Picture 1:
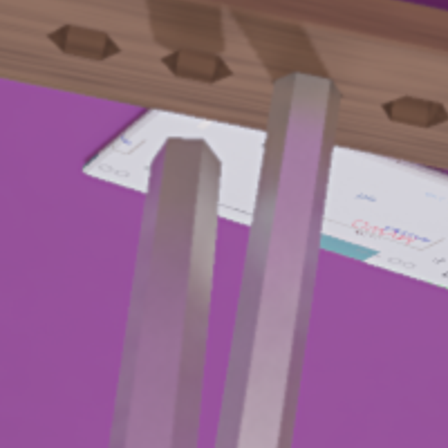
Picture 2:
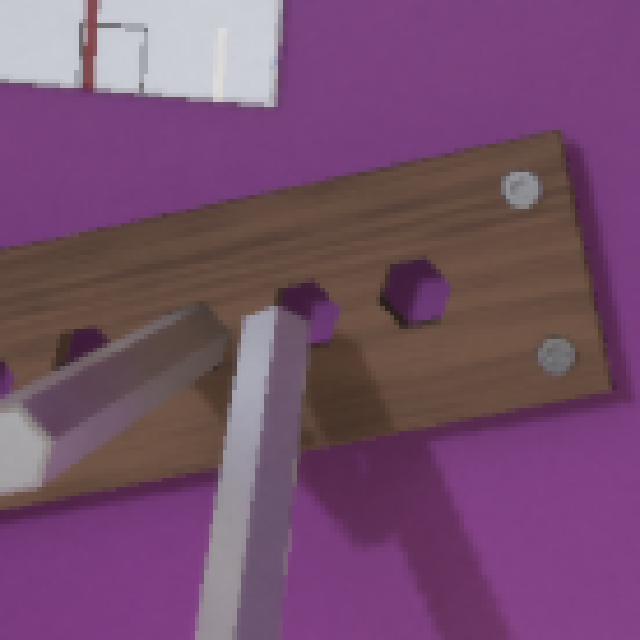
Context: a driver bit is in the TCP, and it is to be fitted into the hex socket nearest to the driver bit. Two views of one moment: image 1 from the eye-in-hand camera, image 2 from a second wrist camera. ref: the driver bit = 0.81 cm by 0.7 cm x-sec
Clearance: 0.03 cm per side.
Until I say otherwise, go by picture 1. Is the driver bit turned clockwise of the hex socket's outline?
No.
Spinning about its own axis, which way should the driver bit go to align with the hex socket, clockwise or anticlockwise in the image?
It should go clockwise.
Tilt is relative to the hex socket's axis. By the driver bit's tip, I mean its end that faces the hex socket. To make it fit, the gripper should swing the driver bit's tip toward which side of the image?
Right
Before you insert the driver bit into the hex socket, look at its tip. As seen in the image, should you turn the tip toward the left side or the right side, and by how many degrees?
The right side, 2 degrees
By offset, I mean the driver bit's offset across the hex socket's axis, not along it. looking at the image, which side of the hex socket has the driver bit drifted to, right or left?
right
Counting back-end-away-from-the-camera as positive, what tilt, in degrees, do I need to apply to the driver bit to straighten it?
29 degrees
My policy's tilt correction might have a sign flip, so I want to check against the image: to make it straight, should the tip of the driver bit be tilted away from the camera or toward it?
The tip should be tilted toward the camera.
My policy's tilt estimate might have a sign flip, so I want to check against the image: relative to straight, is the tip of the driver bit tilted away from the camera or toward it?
The tip is tilted away from the camera.
